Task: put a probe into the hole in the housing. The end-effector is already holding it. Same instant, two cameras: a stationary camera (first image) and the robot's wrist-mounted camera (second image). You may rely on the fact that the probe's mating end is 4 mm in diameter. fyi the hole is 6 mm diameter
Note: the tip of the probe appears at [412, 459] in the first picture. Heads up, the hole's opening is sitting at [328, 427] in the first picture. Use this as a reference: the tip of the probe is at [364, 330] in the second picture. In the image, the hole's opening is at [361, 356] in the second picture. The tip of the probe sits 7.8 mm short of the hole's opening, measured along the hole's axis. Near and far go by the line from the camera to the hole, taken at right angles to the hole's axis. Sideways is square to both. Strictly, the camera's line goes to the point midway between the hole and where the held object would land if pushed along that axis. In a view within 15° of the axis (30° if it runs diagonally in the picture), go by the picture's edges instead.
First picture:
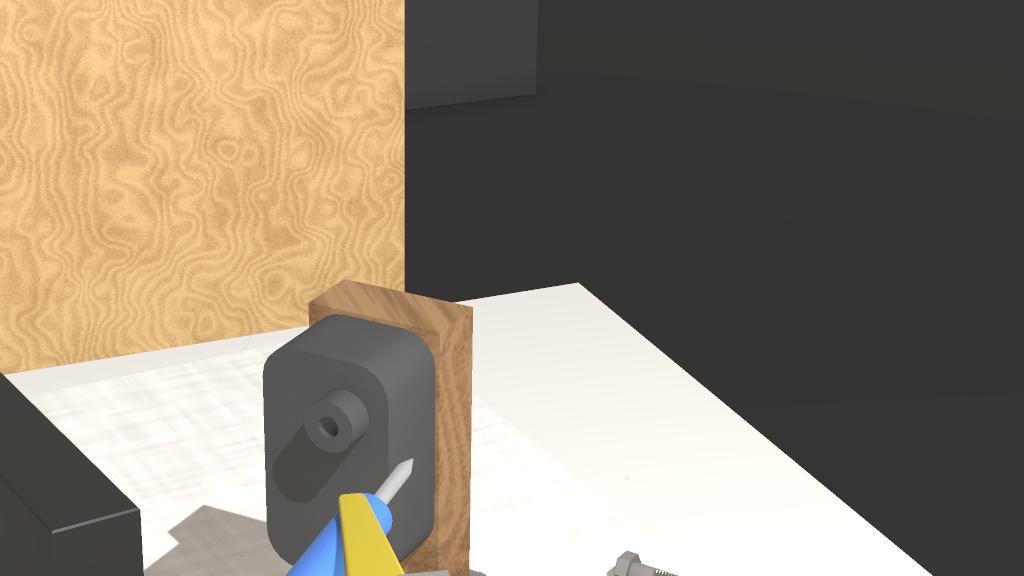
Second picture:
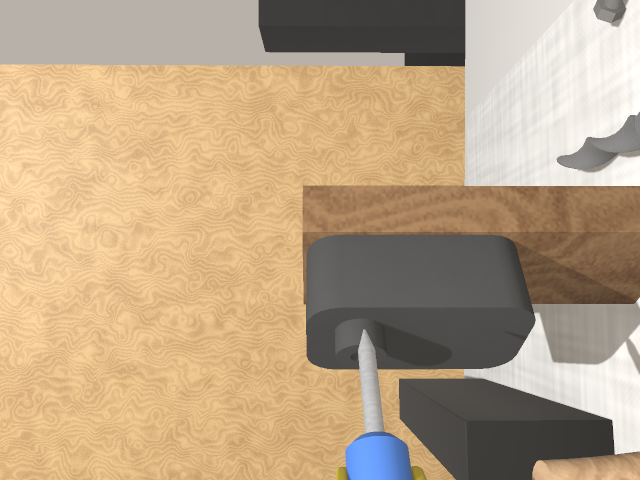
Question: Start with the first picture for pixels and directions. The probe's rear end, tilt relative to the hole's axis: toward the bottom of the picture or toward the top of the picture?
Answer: Down

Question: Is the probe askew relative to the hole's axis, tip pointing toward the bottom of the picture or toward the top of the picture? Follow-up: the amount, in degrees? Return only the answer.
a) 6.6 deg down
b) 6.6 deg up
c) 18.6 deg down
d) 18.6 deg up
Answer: b

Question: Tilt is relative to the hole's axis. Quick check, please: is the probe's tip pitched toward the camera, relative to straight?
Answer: No

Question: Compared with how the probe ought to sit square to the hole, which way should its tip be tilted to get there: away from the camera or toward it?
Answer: Toward it

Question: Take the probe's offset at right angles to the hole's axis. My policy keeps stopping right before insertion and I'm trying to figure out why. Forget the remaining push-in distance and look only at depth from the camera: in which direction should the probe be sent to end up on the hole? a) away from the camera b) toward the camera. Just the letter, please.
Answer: a

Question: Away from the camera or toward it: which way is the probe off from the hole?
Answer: toward
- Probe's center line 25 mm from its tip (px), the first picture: [375, 505]
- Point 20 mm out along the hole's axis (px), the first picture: [287, 458]
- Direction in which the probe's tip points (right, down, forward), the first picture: [0.31, -0.38, 0.87]
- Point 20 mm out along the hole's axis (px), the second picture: [365, 425]
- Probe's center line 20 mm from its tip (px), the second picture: [372, 404]
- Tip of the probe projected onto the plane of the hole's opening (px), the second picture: [362, 302]
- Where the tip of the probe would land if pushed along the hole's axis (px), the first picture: [427, 446]

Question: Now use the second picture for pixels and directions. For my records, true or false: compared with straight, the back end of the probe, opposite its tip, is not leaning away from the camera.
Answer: True

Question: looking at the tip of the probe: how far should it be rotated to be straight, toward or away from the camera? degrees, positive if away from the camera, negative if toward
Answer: -8.2°
